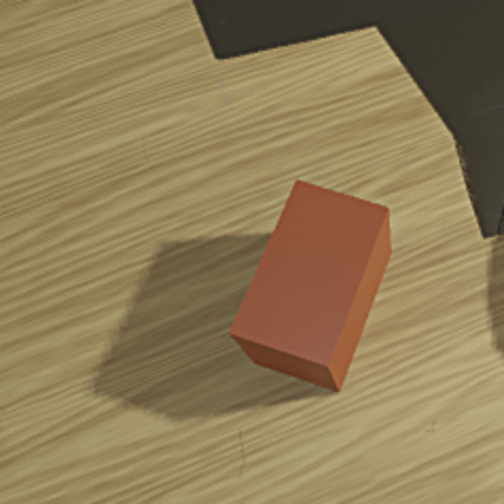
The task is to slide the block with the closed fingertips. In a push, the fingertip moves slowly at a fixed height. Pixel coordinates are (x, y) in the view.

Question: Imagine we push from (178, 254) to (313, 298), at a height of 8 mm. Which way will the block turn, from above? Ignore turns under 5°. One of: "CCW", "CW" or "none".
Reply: none
